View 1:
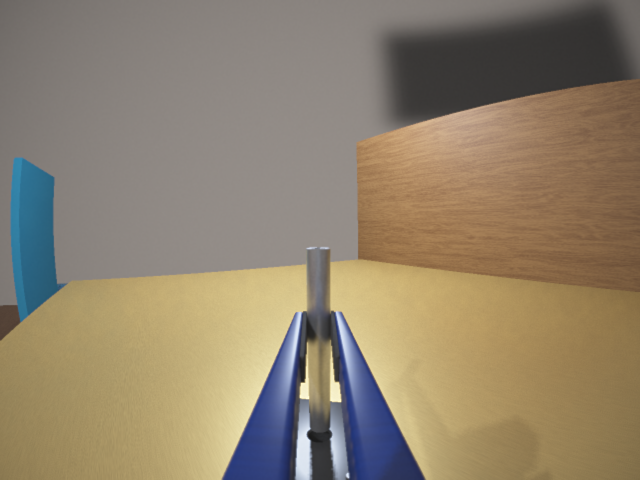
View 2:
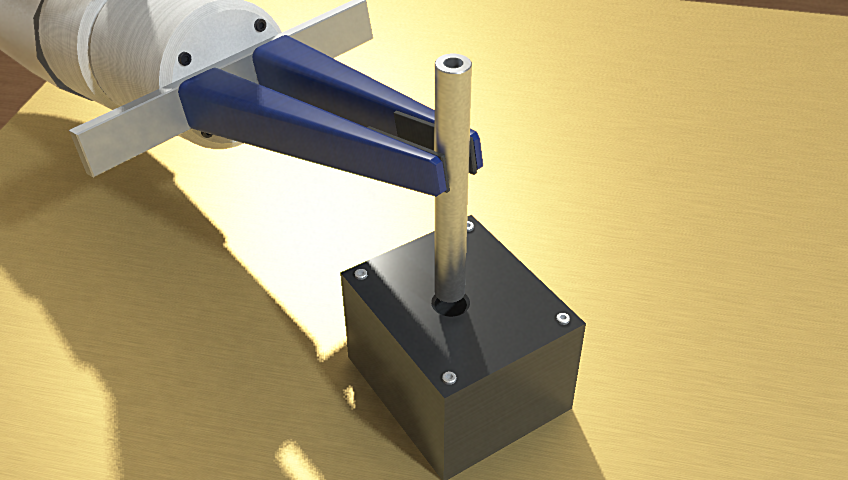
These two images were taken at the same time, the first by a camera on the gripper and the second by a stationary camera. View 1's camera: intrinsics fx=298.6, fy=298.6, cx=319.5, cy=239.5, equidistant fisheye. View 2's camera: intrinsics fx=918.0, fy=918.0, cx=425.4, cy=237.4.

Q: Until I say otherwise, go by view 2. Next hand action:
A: It's lined up and straight, so slide it straight in.
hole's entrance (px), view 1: (319, 434)
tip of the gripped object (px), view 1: (320, 426)
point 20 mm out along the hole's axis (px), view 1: (318, 403)
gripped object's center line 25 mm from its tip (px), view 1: (319, 385)
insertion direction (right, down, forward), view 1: [0.01, 1.00, 0.05]
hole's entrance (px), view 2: (450, 302)
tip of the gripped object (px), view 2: (449, 291)
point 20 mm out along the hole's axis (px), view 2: (451, 260)
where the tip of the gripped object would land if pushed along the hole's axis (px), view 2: (449, 302)
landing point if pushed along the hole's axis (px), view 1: (320, 434)
